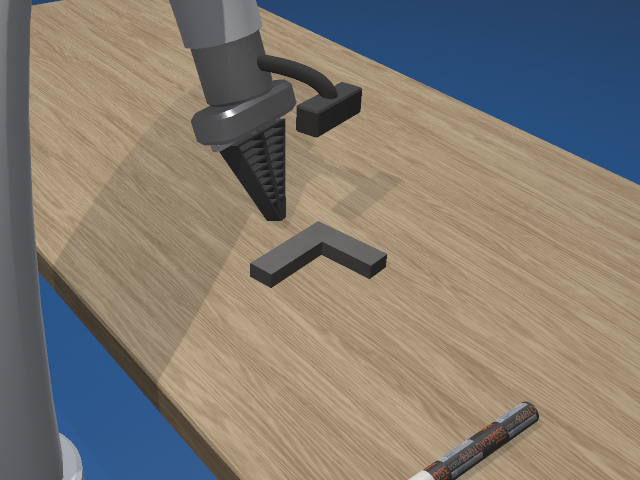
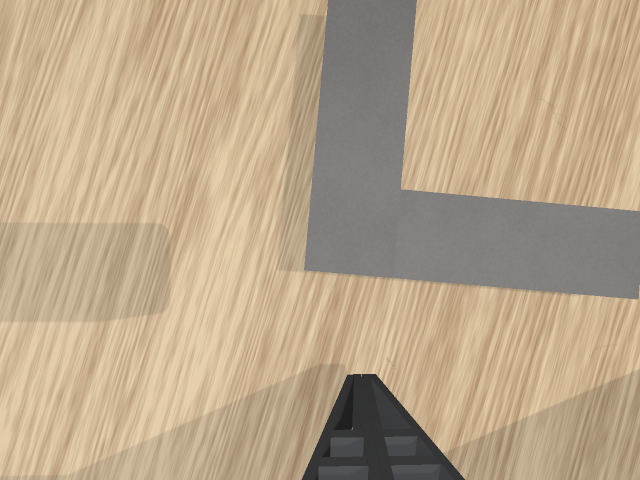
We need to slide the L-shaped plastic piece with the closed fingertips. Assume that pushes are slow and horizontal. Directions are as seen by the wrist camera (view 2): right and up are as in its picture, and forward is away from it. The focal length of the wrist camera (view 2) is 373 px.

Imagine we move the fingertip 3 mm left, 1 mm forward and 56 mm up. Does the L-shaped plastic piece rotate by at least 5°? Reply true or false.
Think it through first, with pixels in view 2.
The push goes from (360, 399) to (350, 198).
In view 2, it goes mostly up.
The center of mass is at (426, 187).
The push's line passes left of the center of mass.
Pushing up, left of the center of mass, turns it clockwise.
Answer: true
